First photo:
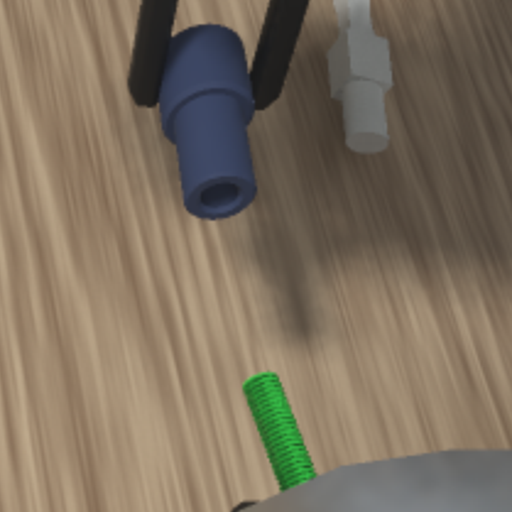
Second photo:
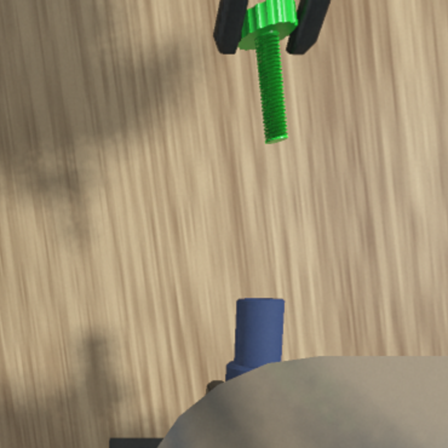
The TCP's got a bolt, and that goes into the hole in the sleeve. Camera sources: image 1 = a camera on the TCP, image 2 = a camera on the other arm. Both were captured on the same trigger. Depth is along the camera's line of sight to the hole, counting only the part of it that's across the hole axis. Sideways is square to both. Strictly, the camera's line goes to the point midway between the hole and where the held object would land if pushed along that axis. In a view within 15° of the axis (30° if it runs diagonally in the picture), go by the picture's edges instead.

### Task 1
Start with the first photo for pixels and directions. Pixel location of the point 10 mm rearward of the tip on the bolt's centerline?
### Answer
[291, 463]
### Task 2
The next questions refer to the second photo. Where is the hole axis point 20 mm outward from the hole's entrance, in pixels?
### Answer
[265, 191]
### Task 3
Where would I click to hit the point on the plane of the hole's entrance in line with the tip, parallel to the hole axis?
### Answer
[268, 299]
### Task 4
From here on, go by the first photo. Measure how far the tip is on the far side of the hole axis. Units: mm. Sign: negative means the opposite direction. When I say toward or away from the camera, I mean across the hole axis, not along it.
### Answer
-3
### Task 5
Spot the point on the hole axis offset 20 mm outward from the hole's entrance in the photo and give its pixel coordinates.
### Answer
[241, 336]
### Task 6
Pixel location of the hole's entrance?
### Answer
[220, 198]
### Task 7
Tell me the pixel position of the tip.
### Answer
[259, 381]
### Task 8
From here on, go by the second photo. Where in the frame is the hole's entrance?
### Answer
[260, 298]
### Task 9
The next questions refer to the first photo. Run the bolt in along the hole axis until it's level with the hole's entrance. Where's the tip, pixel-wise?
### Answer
[227, 178]
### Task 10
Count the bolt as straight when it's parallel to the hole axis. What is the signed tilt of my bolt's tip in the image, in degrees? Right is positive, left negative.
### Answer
-10°
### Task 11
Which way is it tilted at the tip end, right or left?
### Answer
left
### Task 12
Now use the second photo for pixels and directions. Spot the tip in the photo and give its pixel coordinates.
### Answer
[276, 141]
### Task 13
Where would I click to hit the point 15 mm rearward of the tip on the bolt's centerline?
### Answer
[267, 48]
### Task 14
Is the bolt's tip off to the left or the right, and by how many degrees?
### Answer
The right, 8°
